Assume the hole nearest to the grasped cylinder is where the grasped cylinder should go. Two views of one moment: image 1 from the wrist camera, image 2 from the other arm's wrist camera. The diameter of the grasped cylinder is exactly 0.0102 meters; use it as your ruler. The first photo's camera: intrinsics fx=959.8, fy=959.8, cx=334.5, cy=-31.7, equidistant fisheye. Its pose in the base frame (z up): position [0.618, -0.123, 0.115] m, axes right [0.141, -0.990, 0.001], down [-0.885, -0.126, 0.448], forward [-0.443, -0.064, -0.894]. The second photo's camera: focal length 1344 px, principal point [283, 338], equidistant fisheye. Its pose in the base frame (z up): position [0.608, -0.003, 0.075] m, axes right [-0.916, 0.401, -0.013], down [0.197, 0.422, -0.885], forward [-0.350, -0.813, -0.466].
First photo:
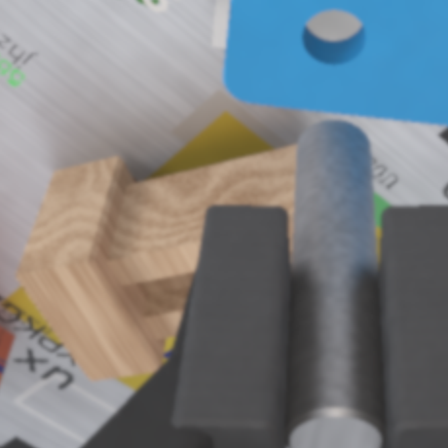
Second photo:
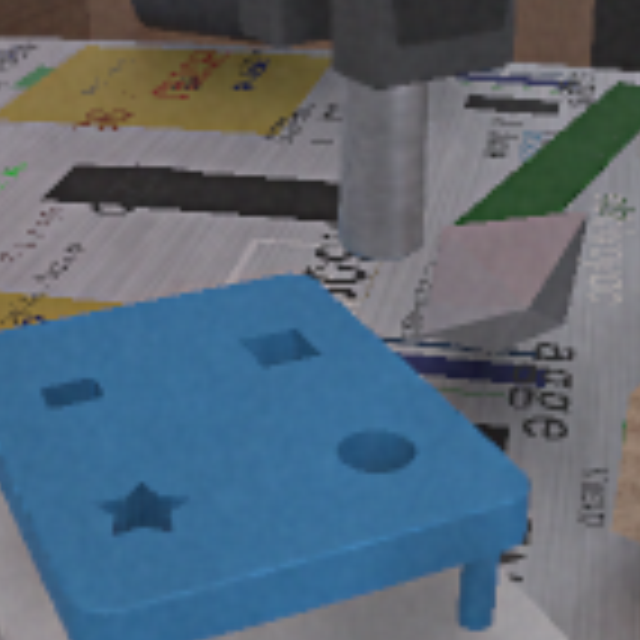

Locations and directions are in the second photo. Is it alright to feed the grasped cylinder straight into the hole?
Yes. It's lined up and straight, so push it straight in.
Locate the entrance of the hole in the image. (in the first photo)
[334, 37]
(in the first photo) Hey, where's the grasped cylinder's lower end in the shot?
[333, 146]
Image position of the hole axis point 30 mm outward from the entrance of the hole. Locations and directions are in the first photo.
[334, 150]
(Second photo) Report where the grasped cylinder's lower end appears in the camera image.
[381, 245]
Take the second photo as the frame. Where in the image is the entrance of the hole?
[376, 451]
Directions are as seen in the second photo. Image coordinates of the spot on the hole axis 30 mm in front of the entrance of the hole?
[381, 239]
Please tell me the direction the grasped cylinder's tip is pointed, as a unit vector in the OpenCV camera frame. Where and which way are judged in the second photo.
[0.01, 0.89, 0.46]
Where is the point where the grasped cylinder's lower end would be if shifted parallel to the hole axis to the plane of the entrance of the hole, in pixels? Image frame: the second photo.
[376, 451]
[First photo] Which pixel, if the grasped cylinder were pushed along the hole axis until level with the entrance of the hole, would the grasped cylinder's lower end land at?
[333, 37]
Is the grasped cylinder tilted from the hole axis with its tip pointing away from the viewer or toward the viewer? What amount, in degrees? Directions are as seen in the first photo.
0°
